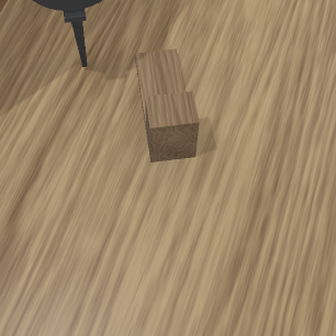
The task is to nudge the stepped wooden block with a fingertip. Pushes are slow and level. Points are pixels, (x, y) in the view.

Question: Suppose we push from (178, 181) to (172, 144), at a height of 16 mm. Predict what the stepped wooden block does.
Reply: It slides along with almost no turn.
